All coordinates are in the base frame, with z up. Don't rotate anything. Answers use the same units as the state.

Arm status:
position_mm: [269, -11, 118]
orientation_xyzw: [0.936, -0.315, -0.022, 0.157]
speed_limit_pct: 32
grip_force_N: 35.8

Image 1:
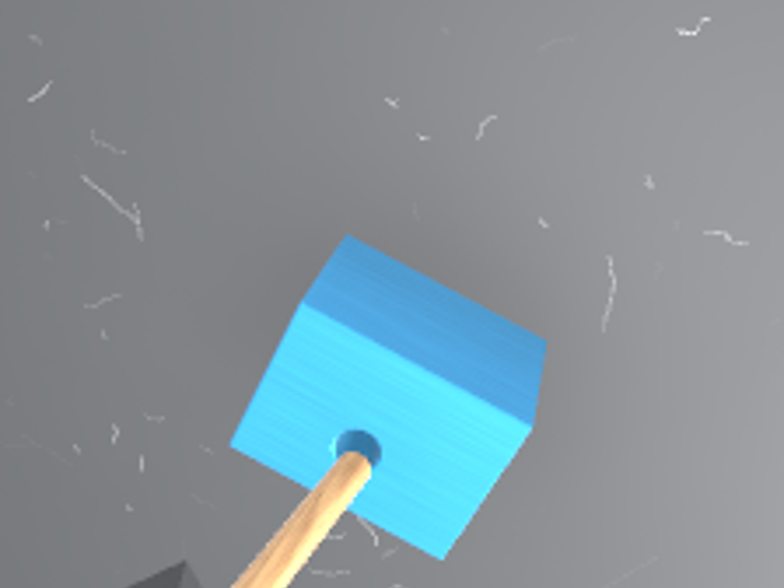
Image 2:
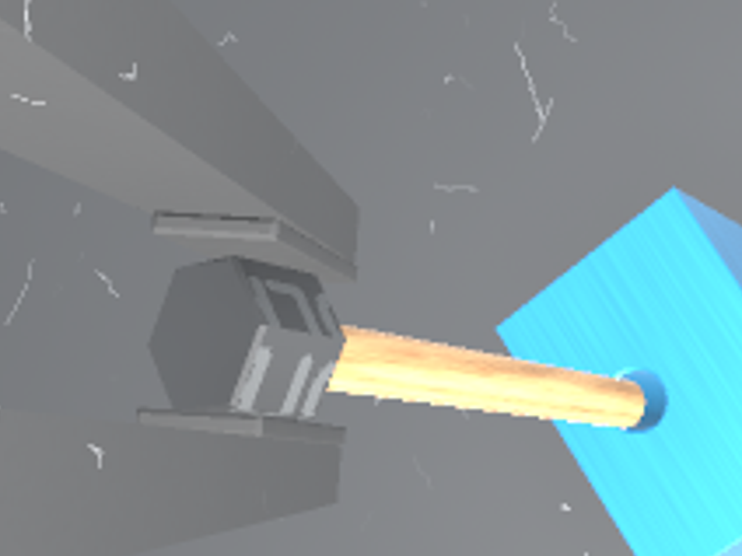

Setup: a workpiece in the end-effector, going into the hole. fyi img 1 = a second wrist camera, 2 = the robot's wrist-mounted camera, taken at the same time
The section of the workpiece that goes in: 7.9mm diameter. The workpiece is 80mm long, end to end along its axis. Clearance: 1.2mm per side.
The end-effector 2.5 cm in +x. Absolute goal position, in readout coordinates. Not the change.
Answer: [294, -11, 118]
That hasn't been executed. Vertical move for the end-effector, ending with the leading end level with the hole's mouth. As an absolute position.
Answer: [269, -11, 111]
